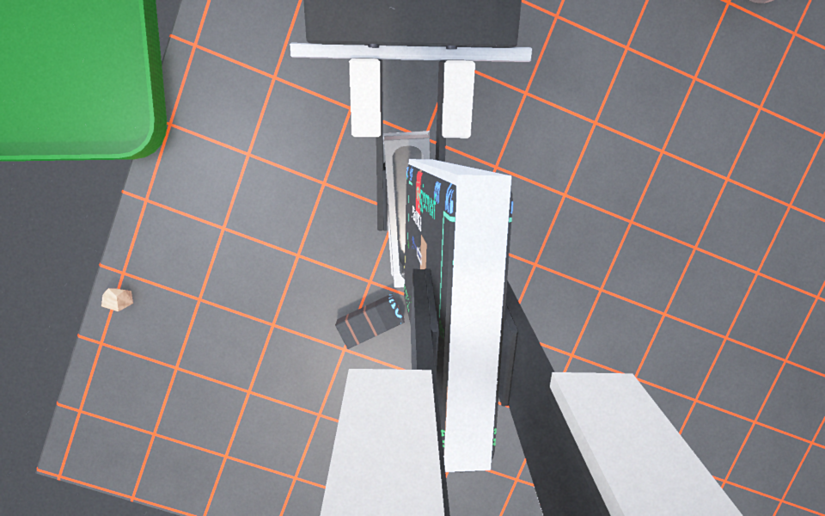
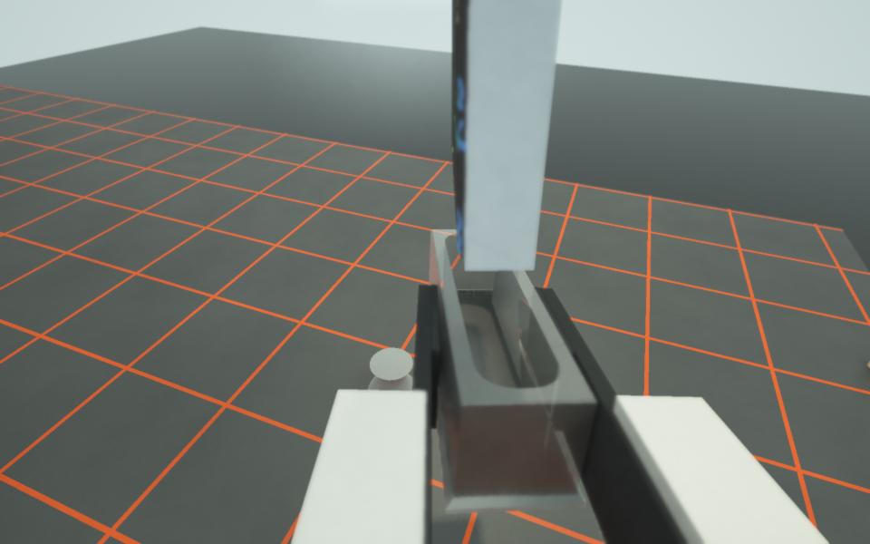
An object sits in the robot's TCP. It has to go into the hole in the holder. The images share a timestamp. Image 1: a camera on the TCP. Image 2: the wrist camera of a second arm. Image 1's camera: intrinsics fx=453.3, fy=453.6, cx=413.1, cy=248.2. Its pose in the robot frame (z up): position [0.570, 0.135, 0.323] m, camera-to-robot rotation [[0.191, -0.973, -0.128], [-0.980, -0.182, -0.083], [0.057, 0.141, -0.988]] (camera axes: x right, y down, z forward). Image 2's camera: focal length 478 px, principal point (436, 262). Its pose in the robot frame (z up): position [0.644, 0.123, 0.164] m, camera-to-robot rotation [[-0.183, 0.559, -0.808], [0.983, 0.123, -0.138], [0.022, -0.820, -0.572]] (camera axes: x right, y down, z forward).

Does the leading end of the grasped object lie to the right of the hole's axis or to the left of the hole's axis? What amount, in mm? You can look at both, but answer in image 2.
left, 3 mm
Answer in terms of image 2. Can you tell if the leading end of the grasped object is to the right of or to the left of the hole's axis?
left
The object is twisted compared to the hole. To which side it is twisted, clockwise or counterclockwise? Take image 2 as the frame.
Clockwise
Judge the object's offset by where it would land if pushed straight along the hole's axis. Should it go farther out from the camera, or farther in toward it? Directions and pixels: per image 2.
Farther in toward the camera, 2 mm.
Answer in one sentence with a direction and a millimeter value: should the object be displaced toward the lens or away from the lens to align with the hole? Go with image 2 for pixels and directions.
It should be displaced 2 mm toward the lens.
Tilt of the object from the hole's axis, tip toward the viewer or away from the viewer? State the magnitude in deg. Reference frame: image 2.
away, 6 degrees
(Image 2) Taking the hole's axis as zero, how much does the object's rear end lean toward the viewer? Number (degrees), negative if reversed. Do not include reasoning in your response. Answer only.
6
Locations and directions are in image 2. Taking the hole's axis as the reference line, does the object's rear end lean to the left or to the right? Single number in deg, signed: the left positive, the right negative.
2
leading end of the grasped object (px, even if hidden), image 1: (418, 234)
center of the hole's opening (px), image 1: (410, 216)
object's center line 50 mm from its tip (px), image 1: (433, 261)
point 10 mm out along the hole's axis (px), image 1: (411, 221)
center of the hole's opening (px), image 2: (488, 288)
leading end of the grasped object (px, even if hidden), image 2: (483, 188)
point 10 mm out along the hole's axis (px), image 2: (492, 248)
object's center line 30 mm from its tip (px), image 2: (489, 34)
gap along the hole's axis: 23 mm
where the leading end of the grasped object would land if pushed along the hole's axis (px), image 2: (475, 283)
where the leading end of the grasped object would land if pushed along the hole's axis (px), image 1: (416, 221)
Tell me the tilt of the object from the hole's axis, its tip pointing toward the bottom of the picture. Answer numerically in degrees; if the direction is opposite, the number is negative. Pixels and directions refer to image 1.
6
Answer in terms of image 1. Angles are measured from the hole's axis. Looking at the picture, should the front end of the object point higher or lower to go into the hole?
higher
